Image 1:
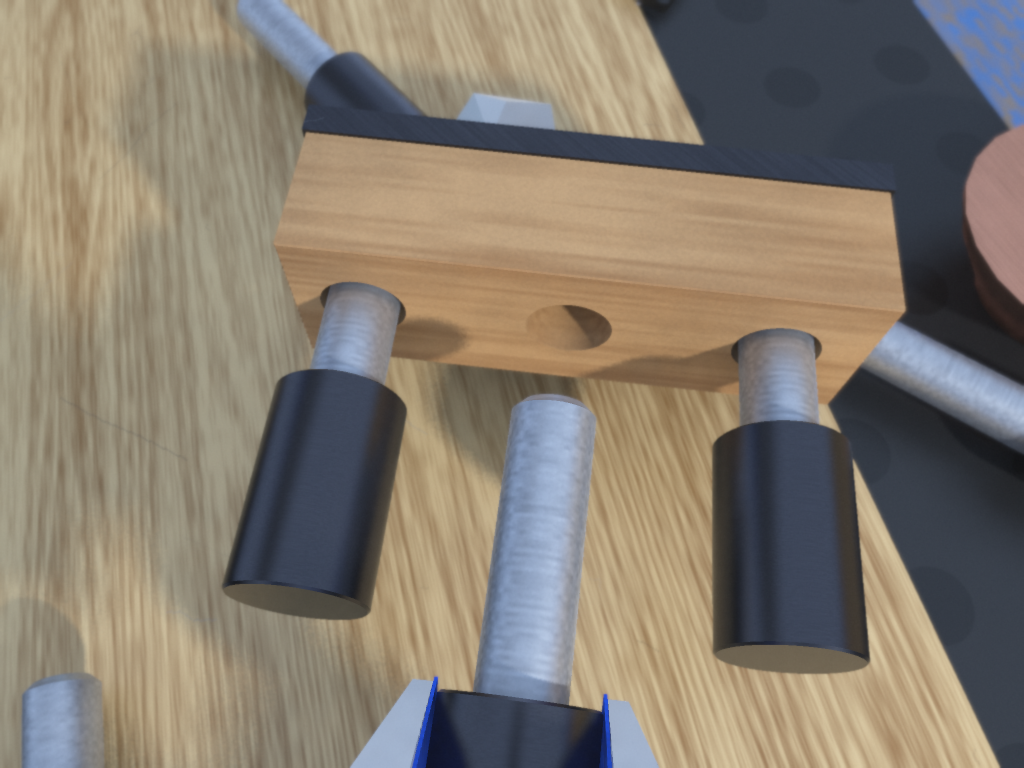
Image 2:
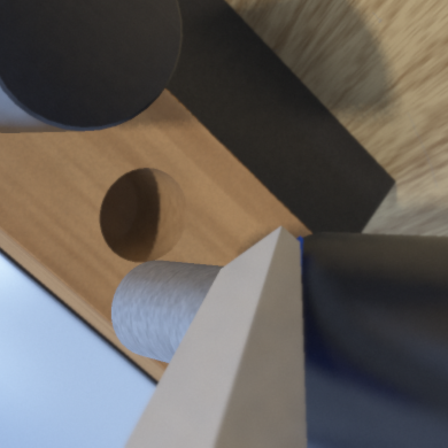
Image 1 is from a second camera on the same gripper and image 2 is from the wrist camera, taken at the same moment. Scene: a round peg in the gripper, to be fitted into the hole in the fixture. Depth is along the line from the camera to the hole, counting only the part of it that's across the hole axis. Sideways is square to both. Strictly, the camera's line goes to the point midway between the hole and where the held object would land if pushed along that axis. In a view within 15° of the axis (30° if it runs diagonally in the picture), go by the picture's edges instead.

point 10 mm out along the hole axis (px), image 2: [163, 218]
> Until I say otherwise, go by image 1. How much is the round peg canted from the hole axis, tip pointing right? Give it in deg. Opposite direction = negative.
1
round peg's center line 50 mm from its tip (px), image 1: [522, 684]
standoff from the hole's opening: 27.5 mm
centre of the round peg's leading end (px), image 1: [555, 406]
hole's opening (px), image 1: [568, 328]
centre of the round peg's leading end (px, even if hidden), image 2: [149, 306]
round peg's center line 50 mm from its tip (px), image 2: [314, 336]
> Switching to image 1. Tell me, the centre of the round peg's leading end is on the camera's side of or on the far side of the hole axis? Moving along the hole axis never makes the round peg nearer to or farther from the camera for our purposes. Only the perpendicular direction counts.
camera's side
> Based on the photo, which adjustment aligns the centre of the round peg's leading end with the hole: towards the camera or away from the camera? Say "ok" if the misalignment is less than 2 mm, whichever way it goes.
away
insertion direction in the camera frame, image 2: [-0.54, 0.12, 0.83]
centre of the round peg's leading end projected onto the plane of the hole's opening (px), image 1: [566, 285]
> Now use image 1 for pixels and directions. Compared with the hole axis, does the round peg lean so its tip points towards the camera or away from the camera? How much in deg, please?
towards, 5 deg
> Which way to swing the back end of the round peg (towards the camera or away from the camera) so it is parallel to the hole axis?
towards
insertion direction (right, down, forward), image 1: [0.11, -0.88, 0.46]
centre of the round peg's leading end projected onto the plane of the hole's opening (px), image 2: [97, 286]
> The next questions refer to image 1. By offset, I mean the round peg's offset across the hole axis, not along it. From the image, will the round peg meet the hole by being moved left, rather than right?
No
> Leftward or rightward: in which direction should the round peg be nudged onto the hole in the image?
Rightward
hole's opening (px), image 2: [144, 214]
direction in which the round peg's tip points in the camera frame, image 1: [0.13, -0.92, 0.38]
